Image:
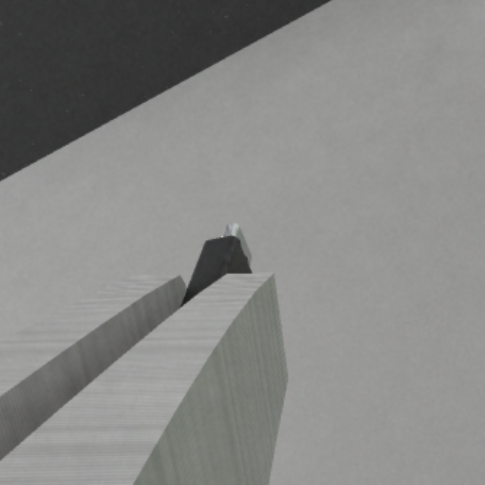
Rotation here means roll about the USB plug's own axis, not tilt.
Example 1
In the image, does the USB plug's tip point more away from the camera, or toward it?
Away
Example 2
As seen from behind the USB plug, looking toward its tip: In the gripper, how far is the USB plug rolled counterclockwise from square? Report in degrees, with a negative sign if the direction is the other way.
9
